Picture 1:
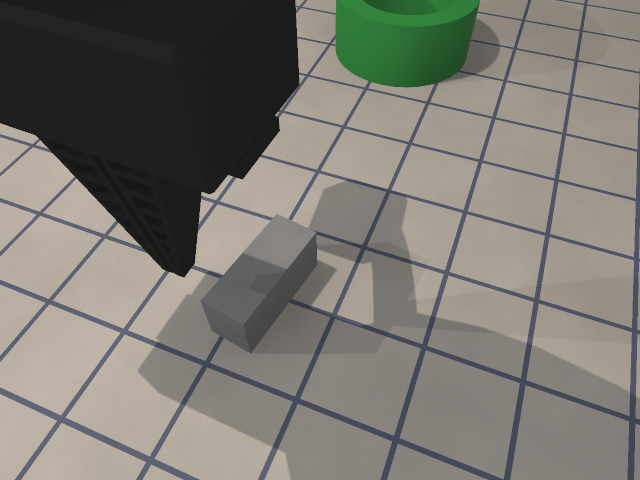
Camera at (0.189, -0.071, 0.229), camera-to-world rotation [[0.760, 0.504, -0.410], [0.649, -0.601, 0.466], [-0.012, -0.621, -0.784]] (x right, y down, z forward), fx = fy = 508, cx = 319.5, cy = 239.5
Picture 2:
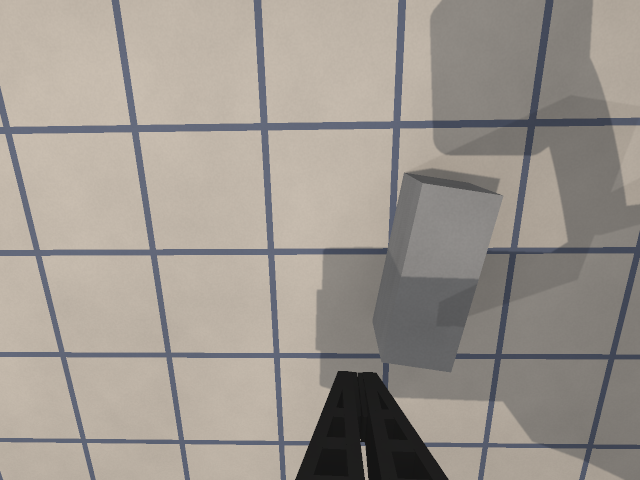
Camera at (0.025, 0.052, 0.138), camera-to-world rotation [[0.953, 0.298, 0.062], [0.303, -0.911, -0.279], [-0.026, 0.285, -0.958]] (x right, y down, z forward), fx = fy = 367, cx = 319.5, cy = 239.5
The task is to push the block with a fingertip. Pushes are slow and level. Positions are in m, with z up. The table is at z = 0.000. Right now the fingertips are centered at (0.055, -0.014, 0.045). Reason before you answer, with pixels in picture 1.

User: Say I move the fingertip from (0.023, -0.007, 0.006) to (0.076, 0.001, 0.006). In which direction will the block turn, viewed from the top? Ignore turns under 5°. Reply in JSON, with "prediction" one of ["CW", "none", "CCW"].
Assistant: Center of mass: (264, 281)
Path: (166, 269) to (247, 314)
Looking along the push, its line passes 0.017 m right of the center of mass.
Pushing on the right turns it counterclockwise.
Answer: {"prediction": "CCW"}
